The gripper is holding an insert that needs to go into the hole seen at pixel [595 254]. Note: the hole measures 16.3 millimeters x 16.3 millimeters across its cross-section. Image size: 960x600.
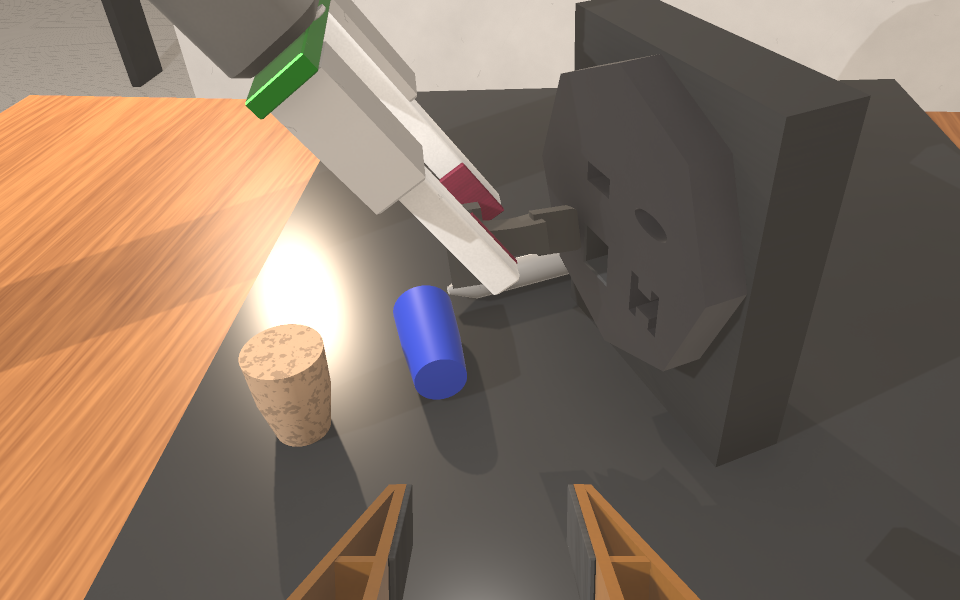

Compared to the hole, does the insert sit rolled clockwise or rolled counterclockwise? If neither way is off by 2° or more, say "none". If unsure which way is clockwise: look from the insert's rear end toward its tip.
Counterclockwise
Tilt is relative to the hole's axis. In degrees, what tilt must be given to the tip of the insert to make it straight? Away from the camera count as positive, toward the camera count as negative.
+15°
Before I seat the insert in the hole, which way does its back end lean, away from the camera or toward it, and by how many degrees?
Away from the camera, by 15 degrees.
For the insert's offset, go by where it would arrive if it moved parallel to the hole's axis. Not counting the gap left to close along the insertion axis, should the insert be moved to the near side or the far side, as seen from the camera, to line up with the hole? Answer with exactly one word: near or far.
near
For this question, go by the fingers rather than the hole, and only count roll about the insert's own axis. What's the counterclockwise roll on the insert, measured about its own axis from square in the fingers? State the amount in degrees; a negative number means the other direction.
+25
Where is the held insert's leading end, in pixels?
(575, 226)
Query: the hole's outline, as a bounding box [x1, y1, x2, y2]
[584, 225, 607, 283]
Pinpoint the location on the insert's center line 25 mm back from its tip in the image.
(510, 236)
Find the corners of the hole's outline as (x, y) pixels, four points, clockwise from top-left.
(585, 225), (607, 247), (605, 283), (584, 261)
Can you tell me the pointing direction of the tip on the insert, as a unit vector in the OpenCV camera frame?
[0.99, -0.15, 0.01]
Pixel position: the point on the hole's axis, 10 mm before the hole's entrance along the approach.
(571, 261)
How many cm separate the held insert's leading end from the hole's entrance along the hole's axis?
0.2 cm
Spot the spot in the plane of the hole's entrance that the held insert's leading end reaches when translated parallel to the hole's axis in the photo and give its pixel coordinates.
(581, 224)
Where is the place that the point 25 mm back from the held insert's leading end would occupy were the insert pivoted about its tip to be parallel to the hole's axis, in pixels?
(514, 243)
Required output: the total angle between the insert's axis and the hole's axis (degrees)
16°
